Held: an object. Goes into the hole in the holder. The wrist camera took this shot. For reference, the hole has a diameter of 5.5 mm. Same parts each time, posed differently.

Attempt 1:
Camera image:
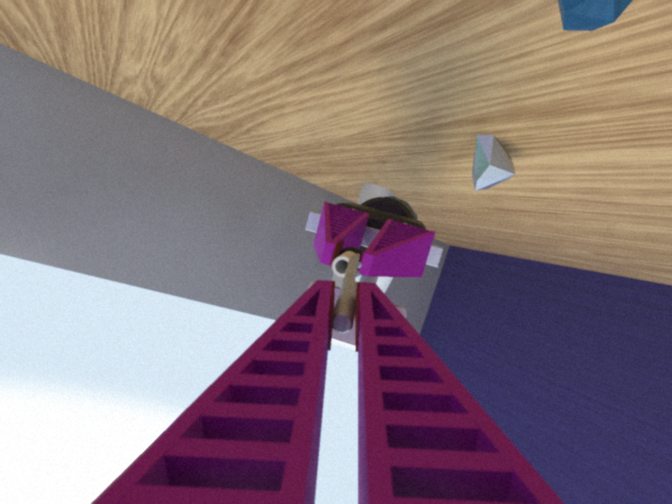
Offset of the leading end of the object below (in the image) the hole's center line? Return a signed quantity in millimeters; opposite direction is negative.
-3.3

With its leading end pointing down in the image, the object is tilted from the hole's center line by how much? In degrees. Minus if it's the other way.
-5.0

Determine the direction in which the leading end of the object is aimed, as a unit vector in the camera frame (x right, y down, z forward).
[0.08, -0.20, 0.98]

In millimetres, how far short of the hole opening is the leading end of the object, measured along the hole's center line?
Can't tell exactly from nearly end-on: roughly 0 to 11 mm. A look from the side would settle it.

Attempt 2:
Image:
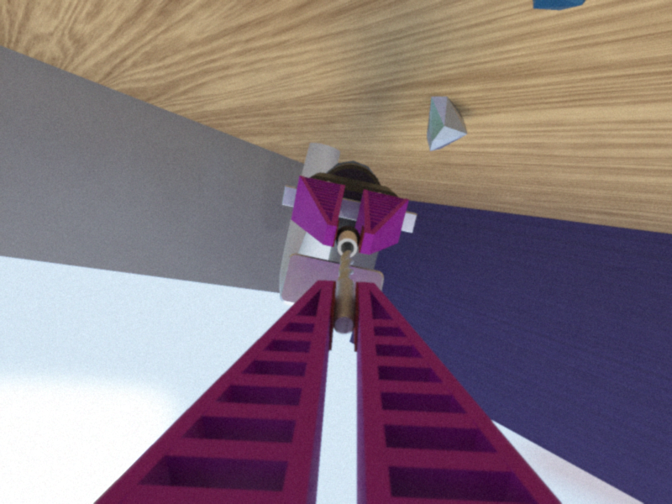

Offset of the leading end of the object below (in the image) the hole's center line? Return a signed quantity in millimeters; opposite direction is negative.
0.0

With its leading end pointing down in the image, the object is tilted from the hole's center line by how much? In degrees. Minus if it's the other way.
0.0

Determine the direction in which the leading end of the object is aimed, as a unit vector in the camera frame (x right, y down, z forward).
[0.02, -0.23, 0.97]

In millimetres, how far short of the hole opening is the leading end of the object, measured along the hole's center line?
Can't tell exactly from nearly end-on: roughly 4 to 23 mm. A look from the side would settle it.

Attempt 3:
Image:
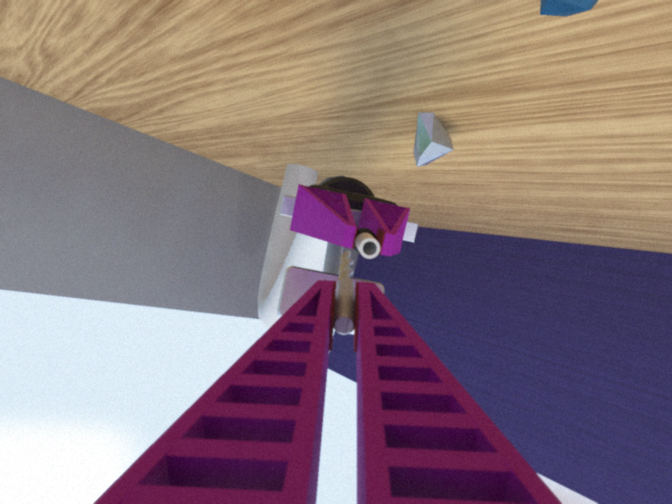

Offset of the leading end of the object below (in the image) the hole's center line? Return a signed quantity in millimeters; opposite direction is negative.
+2.1

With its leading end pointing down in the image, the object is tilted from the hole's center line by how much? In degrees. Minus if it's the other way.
-3.6

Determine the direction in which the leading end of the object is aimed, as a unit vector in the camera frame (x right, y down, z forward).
[0.02, -0.23, 0.97]

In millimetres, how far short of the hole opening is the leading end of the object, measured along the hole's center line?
Can't tell exactly from nearly end-on: roughly 0 to 13 mm. A look from the side would settle it.

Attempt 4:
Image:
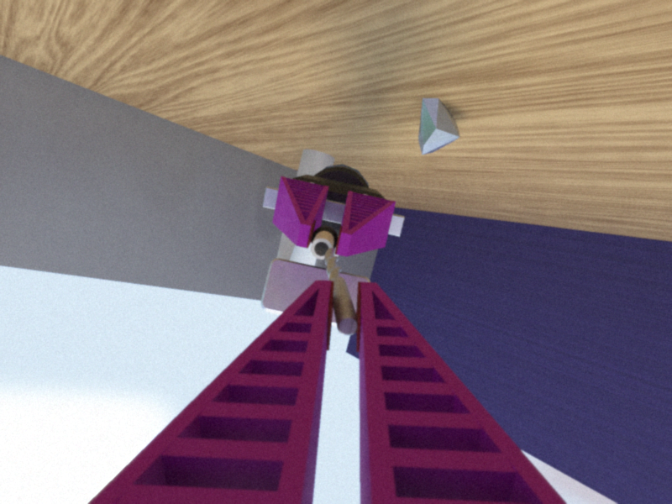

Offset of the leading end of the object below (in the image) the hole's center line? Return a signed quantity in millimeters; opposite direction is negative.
+1.6

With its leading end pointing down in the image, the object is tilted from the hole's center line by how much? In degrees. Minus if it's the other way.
-2.6

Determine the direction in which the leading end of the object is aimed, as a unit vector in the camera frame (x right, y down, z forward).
[-0.09, -0.25, 0.96]

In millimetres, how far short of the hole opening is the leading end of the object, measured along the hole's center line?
Can't tell exactly from nearly end-on: roughly 0 to 9 mm. A look from the side would settle it.

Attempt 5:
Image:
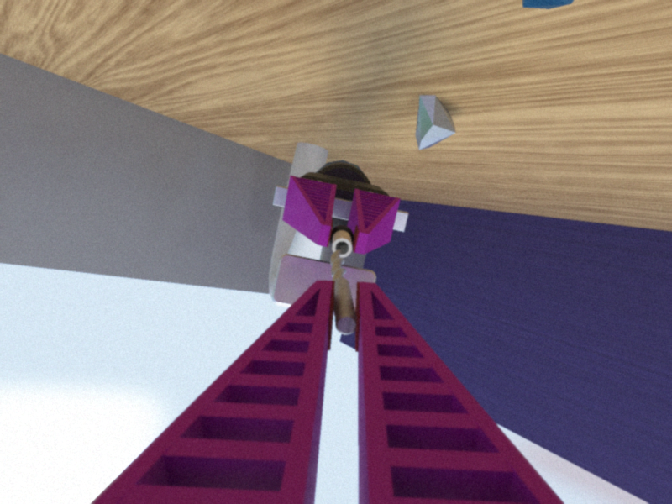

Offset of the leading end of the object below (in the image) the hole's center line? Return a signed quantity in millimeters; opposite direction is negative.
+0.1

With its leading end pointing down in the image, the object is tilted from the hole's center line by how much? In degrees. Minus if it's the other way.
-0.1

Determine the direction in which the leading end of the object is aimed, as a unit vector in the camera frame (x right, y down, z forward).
[-0.05, -0.23, 0.97]

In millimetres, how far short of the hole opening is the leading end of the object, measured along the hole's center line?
Can't tell exactly from nearly end-on: roughly 3 to 22 mm. A look from the side would settle it.

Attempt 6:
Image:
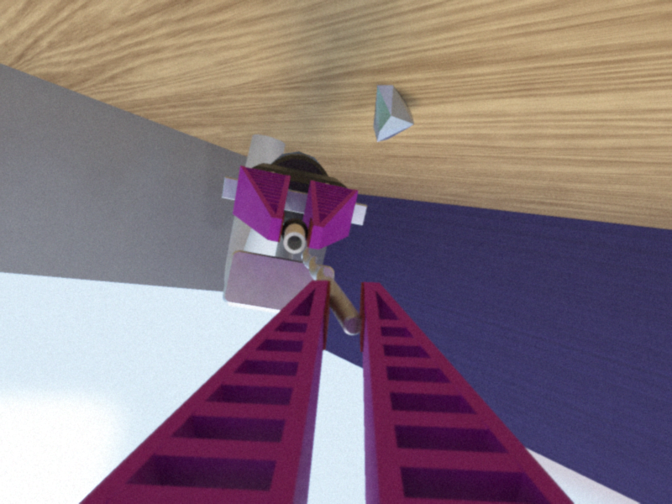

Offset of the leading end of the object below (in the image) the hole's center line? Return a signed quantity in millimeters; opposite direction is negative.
+4.0

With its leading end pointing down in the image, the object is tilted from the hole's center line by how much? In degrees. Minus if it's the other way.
-0.9

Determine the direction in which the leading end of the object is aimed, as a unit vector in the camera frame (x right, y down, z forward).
[-0.25, -0.25, 0.94]

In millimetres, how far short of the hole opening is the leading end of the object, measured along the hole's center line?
Can't tell exactly from nearly end-on: roughly 0 to 9 mm. A look from the side would settle it.

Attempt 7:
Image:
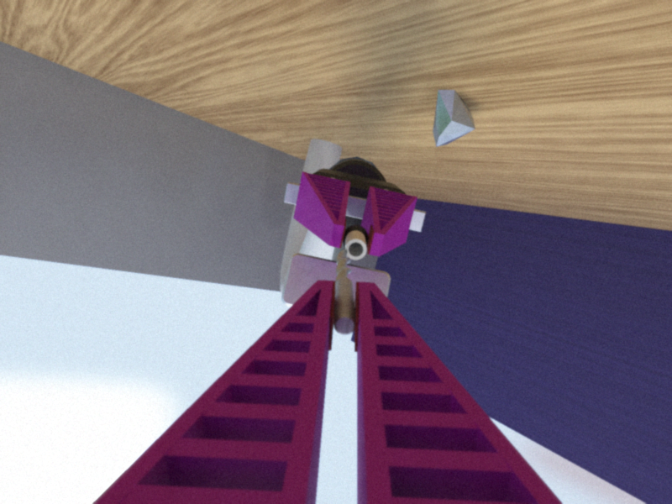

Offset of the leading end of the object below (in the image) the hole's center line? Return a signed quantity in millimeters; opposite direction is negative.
+2.0

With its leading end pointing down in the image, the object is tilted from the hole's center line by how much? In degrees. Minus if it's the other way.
-0.1

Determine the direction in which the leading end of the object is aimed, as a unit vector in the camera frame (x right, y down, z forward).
[0.00, -0.23, 0.97]

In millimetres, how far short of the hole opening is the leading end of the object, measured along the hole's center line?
Can't tell exactly from nearly end-on: roughly 0 to 9 mm. A look from the side would settle it.

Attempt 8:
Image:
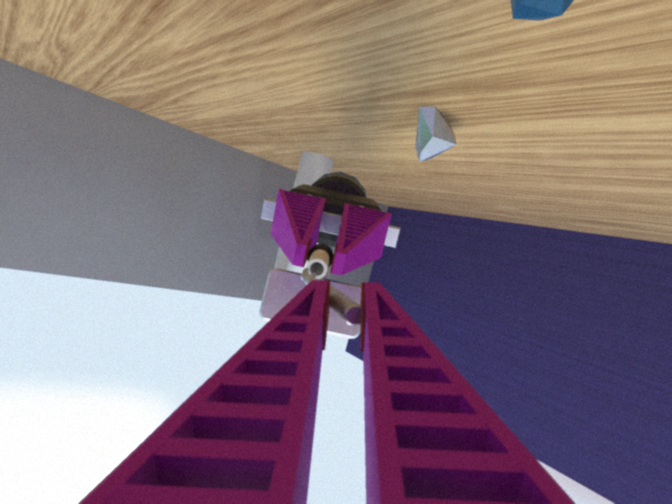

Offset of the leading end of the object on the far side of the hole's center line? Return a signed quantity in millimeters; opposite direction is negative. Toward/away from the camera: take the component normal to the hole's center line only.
+1.8

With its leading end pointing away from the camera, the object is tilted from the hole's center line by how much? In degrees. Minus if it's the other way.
+12.0

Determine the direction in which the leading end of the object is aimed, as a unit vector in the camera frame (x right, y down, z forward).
[-0.26, -0.09, 0.96]

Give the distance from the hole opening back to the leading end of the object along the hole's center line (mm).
5.6 mm
